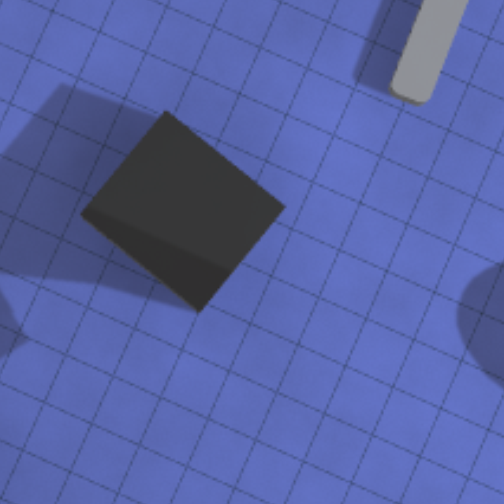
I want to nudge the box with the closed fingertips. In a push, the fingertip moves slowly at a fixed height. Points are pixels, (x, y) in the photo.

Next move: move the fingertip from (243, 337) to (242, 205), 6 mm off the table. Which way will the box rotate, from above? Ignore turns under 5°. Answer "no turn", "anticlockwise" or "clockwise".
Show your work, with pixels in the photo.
In the photo, it goes mostly up.
The center of mass is at (182, 213).
The push's line passes right of the center of mass.
Pushing up, right of the center of mass, turns it counterclockwise.
Answer: anticlockwise
